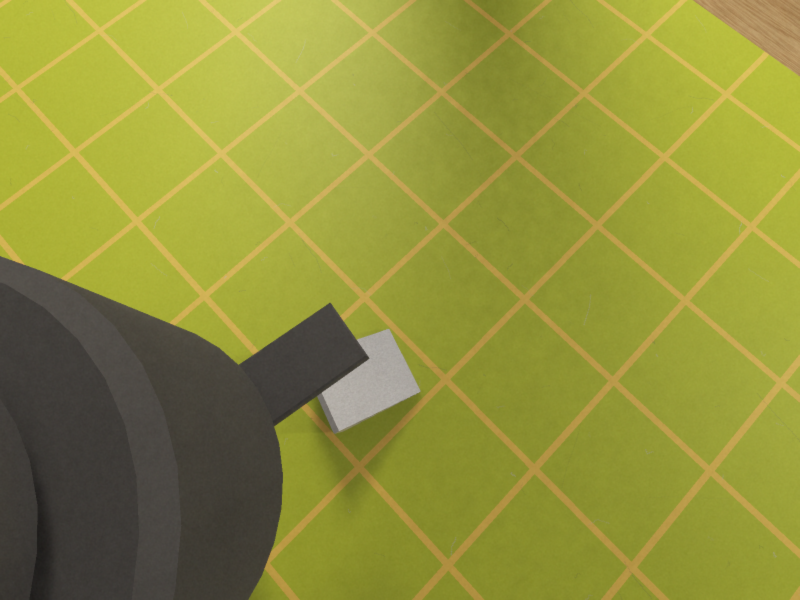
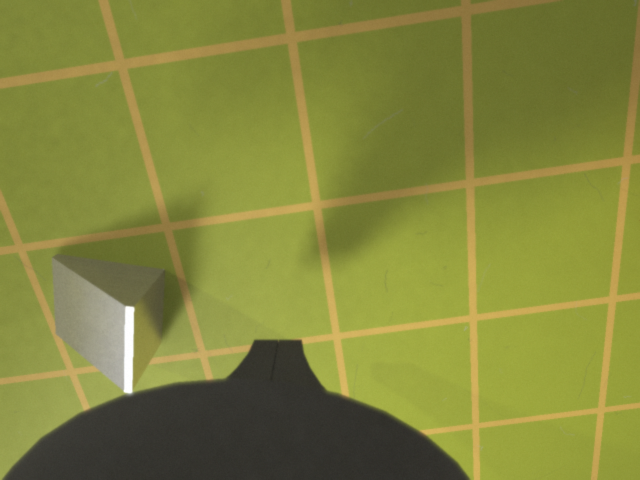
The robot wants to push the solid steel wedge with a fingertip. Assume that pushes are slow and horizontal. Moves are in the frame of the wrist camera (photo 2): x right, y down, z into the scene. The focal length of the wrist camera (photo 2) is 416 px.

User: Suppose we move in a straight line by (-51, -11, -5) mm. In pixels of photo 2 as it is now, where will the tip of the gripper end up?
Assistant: (103, 312)

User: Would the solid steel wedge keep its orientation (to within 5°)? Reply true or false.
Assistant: false
